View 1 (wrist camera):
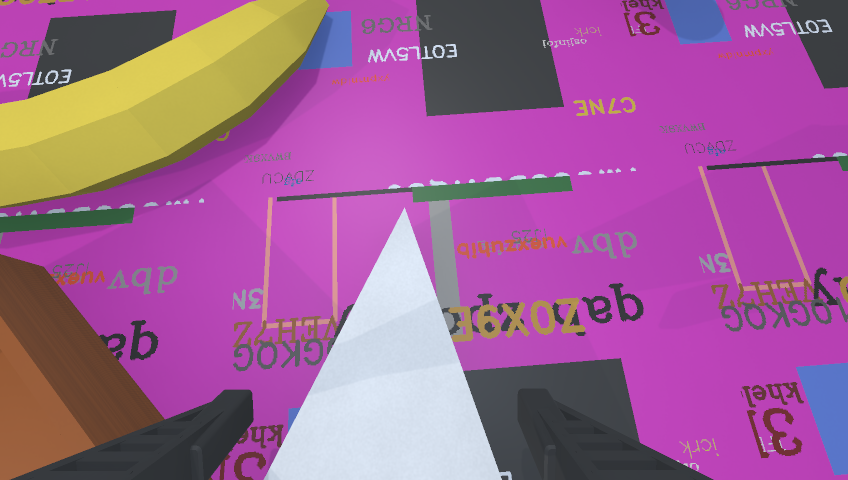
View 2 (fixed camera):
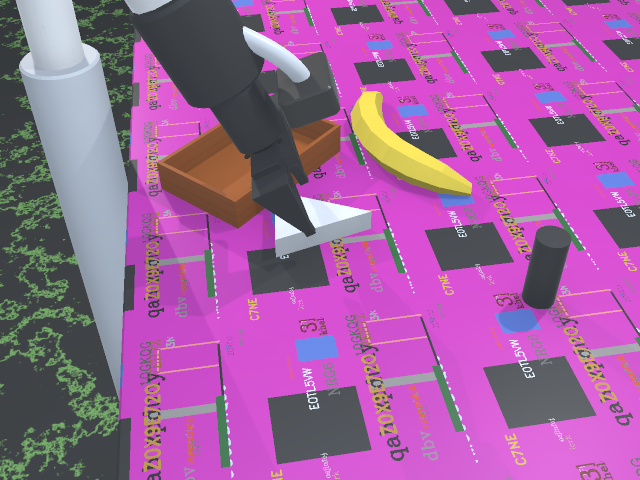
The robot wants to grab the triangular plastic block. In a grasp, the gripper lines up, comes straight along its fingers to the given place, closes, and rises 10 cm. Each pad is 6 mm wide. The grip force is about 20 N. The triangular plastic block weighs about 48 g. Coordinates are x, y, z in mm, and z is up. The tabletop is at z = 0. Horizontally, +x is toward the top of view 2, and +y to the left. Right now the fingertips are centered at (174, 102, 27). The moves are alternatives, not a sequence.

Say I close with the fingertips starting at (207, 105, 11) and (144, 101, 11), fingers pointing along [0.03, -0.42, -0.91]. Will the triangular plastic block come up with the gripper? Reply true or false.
true

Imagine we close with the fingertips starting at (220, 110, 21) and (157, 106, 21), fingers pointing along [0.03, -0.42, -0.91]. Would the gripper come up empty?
Yes.

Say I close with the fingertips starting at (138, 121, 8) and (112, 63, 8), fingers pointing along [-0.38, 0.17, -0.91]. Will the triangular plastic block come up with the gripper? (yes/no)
no
